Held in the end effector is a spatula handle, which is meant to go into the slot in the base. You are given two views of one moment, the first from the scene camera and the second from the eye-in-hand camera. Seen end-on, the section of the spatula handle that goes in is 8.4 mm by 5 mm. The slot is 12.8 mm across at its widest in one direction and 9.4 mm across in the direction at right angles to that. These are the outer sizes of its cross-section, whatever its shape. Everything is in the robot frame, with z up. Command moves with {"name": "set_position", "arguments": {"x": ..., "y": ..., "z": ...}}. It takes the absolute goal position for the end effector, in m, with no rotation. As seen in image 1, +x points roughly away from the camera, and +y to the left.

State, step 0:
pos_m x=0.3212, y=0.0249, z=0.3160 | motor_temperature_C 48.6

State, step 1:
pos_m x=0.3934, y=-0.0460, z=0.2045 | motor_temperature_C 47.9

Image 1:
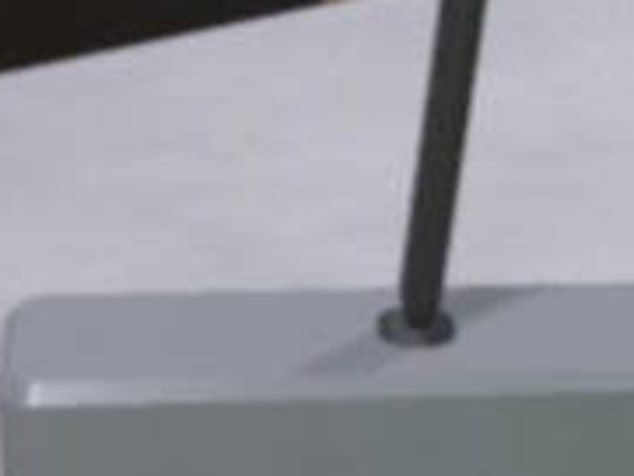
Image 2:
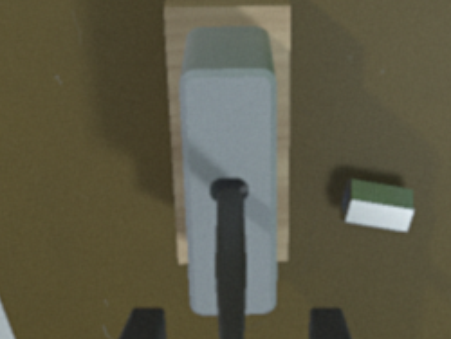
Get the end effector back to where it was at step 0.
{"name": "set_position", "arguments": {"x": 0.3212, "y": 0.0249, "z": 0.3160}}
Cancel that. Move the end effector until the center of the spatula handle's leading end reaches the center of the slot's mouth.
{"name": "set_position", "arguments": {"x": 0.3938, "y": -0.0461, "z": 0.2038}}
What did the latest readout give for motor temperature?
47.9 C
